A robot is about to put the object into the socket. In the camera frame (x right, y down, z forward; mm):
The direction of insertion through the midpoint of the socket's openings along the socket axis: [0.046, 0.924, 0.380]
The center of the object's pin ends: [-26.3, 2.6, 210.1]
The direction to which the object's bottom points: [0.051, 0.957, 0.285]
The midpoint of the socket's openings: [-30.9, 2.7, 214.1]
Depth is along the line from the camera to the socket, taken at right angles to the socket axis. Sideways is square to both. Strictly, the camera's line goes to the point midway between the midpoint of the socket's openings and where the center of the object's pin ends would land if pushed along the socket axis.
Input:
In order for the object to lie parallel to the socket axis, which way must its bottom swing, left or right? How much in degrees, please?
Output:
Right, 1°
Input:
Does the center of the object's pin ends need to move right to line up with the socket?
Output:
No
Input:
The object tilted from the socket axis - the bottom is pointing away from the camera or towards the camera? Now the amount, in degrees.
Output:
Towards, 6°
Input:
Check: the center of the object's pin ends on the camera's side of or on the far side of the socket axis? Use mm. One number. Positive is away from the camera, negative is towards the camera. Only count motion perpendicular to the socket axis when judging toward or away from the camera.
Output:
-4.3
